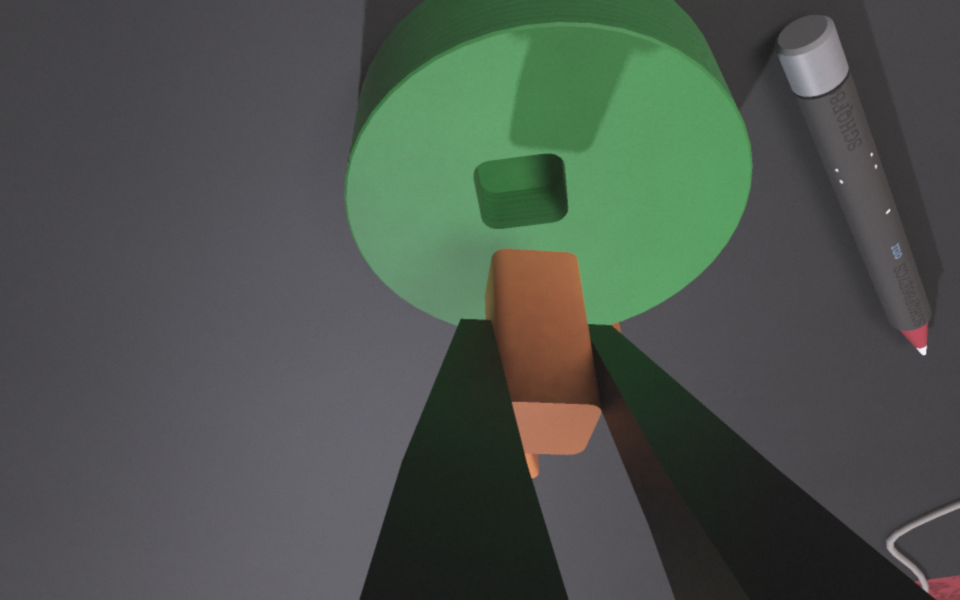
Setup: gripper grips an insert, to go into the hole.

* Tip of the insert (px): (529, 279)
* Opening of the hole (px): (521, 193)
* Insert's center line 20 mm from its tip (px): (537, 359)
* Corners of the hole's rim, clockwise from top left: (470, 163), (564, 150), (569, 220), (483, 231)
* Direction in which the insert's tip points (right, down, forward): [-0.02, -0.76, 0.65]
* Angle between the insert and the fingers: 27 degrees
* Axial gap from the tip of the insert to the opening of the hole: 21.7 mm
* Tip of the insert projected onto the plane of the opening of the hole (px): (523, 209)
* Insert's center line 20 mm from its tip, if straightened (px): (536, 358)
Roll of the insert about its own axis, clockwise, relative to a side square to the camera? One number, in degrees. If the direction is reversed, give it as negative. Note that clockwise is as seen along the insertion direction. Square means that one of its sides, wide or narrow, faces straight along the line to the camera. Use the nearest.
13
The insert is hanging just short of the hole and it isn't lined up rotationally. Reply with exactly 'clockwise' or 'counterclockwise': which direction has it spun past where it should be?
clockwise
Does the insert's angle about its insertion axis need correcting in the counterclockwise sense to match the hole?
Yes.
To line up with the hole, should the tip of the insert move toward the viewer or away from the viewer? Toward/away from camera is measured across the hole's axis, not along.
Toward
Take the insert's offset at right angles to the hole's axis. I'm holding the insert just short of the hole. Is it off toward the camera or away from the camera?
It's off away from the camera.
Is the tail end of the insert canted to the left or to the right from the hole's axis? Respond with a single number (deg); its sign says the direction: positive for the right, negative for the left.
0
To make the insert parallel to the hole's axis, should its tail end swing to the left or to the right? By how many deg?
0 degrees
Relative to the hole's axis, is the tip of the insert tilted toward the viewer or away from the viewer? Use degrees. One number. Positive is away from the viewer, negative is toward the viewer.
-2
